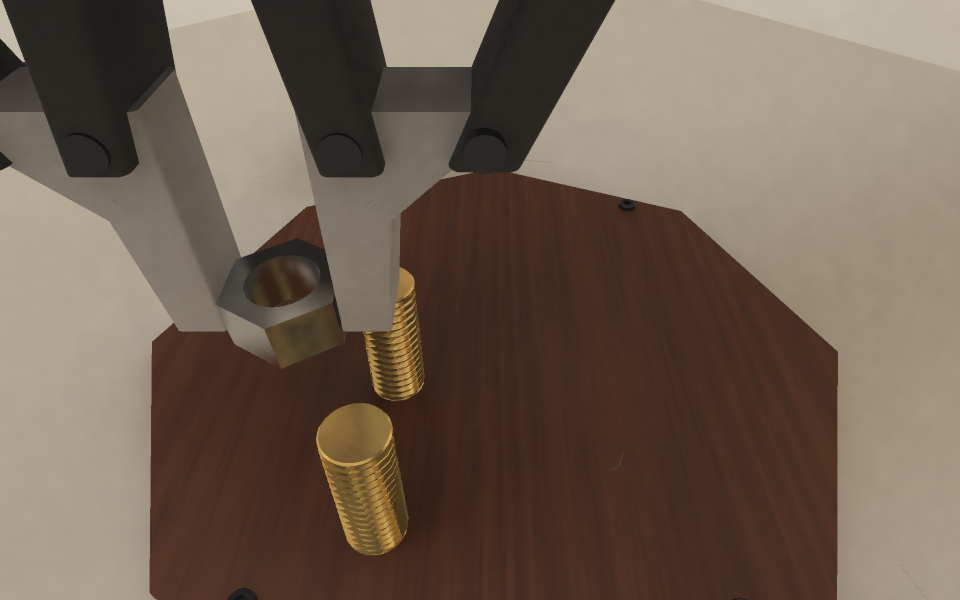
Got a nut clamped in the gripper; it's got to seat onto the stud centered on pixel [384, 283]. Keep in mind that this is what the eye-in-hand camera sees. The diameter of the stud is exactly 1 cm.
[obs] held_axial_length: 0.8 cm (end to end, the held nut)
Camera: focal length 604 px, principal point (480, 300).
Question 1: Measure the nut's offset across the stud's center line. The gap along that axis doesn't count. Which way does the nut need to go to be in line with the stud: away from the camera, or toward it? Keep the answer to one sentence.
It needs to go away from the camera.
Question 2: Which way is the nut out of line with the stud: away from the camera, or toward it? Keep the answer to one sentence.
It is out of line toward the camera.
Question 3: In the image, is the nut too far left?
Yes
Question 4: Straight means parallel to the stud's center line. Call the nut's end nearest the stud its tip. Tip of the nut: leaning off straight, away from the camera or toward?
Away
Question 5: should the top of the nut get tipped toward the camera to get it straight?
no
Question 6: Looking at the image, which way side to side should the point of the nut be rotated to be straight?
Left
